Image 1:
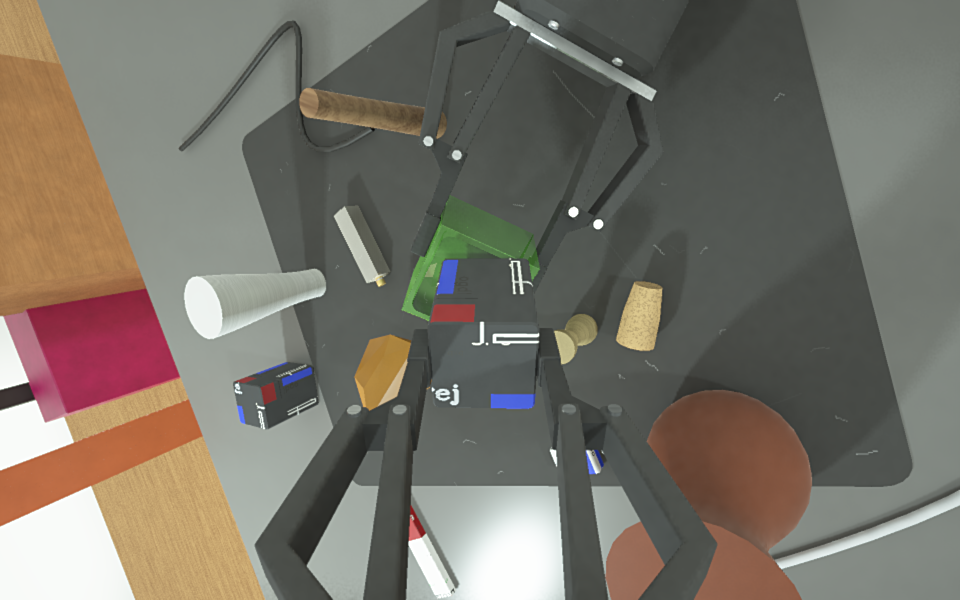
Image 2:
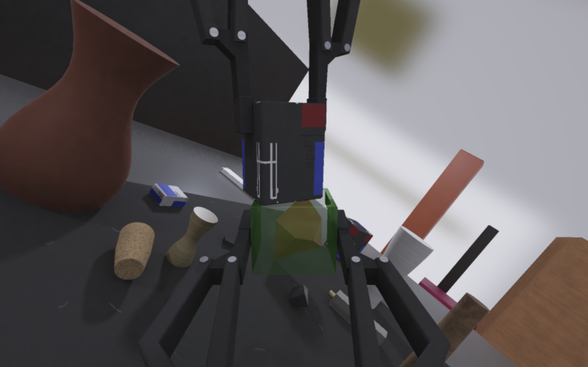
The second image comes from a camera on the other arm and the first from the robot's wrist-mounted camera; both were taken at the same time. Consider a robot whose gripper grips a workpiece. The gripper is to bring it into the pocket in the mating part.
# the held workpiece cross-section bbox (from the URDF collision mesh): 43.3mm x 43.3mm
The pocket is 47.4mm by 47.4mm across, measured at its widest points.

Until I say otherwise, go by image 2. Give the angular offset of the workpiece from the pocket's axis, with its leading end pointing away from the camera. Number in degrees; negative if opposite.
1
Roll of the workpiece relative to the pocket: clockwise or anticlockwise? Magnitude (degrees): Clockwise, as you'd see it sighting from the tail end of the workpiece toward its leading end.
anticlockwise, 26°
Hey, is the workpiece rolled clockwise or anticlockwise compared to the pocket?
anticlockwise
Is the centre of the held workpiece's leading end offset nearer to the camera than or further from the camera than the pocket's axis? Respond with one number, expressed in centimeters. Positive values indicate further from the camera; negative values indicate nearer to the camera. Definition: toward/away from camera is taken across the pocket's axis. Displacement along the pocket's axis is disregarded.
-0.2
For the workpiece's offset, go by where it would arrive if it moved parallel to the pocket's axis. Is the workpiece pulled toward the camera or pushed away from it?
pulled
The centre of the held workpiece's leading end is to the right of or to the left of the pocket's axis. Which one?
left
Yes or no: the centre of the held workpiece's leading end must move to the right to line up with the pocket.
yes
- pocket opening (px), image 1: x=468, y=290
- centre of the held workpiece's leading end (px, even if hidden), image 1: x=485, y=296
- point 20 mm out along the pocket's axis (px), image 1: x=467, y=310
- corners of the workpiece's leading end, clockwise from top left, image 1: x=443, y=259, x=527, y=259, x=524, y=330, x=446, y=330
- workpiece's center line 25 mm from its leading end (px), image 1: x=484, y=321
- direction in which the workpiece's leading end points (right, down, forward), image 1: [0.02, -0.49, 0.87]
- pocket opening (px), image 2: x=294, y=196
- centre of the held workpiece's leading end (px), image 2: x=281, y=194
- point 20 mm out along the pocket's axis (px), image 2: x=294, y=168
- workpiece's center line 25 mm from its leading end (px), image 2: x=281, y=158
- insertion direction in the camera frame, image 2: [0.00, 0.98, 0.20]
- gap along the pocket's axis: 0.2 cm
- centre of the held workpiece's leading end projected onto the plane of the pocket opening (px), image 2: x=281, y=196
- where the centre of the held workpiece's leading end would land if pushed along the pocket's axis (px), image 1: x=485, y=294
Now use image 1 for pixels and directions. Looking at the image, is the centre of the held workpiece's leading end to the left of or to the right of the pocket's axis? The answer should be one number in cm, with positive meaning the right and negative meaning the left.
0.9
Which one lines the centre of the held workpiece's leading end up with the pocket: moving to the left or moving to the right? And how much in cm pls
left, 0.9 cm
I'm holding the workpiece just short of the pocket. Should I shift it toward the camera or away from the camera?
I should shift it toward the camera.
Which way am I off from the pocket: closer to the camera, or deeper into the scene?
Deeper into the scene.
